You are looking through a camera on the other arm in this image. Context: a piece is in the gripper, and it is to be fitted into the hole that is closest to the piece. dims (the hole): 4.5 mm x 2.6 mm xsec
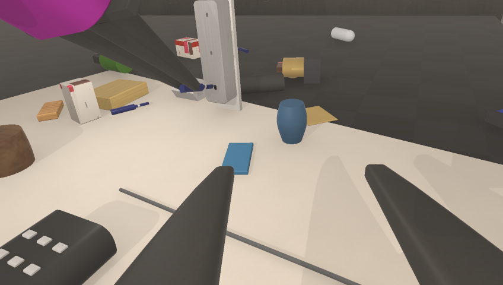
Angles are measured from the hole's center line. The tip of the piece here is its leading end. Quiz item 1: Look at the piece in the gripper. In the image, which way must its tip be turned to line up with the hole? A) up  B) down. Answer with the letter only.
A

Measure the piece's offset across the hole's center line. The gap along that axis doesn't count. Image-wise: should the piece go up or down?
Down

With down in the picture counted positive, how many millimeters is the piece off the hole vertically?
-1.8 mm

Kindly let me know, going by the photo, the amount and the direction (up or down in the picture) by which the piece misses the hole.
Up, 1.8 mm
